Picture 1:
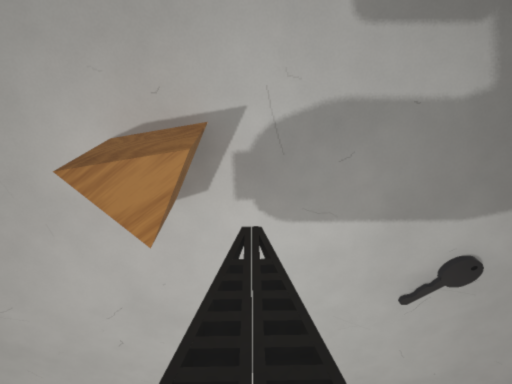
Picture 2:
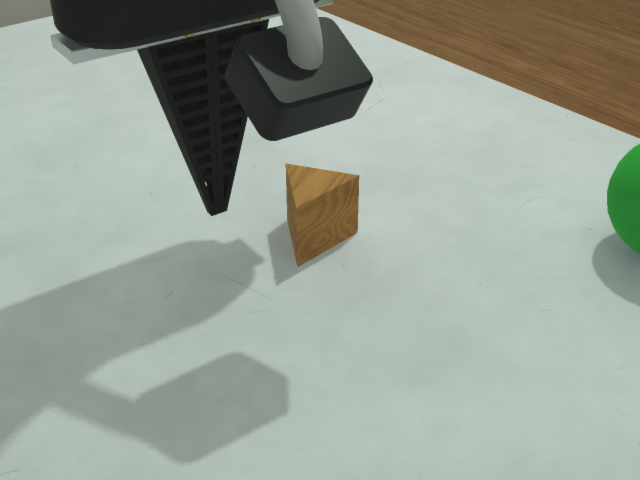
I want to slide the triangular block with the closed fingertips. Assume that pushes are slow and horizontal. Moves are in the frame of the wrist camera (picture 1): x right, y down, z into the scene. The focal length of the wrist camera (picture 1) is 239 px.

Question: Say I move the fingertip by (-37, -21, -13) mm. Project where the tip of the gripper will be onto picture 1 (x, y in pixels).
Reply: (165, 186)

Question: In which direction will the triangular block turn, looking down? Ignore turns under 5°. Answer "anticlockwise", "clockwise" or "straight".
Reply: clockwise

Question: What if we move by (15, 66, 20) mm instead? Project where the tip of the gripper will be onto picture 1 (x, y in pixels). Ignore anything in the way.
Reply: (278, 341)
